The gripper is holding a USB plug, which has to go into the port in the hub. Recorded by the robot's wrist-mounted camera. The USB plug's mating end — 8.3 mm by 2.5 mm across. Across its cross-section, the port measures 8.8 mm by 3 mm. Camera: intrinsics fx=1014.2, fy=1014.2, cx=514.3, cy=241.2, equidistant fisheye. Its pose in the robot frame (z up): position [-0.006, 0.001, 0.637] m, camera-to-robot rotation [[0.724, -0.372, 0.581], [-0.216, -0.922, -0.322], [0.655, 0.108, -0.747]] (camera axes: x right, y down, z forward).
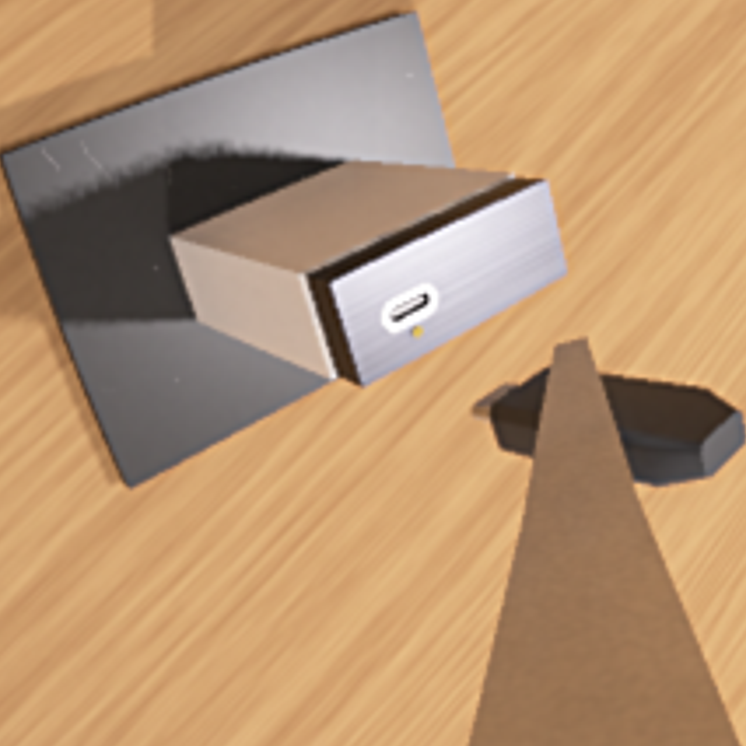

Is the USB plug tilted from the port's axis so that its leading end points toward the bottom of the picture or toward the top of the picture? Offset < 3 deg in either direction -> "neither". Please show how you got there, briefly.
Leading end at (490, 400)
30 mm back along its center line: (660, 432)
If it were straight, that would be at (651, 455)
The difference has a component of 24.3 px toward the top of the picture
At about 8.33 px/mm, that's 24.3 / 8.33 = 2.9 mm
Its rear end leans asin(2.9 / 30) = 6° that way, so its leading end points toward the bottom of the picture
Final answer: Down
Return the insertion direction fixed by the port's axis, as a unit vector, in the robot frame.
[0.00, 0.00, -1.00]
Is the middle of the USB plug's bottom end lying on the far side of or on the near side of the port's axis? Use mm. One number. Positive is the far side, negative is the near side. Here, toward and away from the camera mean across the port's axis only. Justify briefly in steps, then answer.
Leading end at (490, 400), port at (410, 307)
Gap along the axis ≈ 25.6 mm
Pushed straight in, it lands at (388, 363)
Its miss has a component of 4.1 px to the near side
Scale that way ≈ 5.03 px/mm
Offset = 4.1 / 5.03 = 0.8 mm
Final answer: -0.8
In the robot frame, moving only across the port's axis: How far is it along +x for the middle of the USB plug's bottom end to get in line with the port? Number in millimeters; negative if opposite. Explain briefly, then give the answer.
Move toward the bottom of the picture ≈ -9.7 mm, along [-0.64, -0.77, 0.00]
Move to the far side ≈ 0.8 mm, along [0.77, -0.64, 0.00]
x: -9.7 × -0.64 + 0.8 × 0.77 = 6.8 mm
Final answer: 6.8
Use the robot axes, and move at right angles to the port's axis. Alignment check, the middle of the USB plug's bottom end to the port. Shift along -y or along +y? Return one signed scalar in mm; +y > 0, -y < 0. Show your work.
Move toward the bottom of the picture ≈ -9.7 mm, along [-0.64, -0.77, 0.00]
Move to the far side ≈ 0.8 mm, along [0.77, -0.64, 0.00]
y: -9.7 × -0.77 + 0.8 × -0.64 = 7.0 mm
Final answer: 7.0
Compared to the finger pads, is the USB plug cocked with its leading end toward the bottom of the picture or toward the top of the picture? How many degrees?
0 deg
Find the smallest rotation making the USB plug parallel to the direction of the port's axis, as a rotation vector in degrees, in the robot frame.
[4, -4, 0]
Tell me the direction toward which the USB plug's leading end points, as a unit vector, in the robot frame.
[-0.08, -0.06, -1.00]
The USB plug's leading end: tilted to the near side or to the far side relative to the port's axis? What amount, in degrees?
1 deg to the near side
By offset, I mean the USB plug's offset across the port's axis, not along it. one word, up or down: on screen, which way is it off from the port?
down
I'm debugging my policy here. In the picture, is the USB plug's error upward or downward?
Downward
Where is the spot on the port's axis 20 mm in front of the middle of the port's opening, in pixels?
(489, 329)
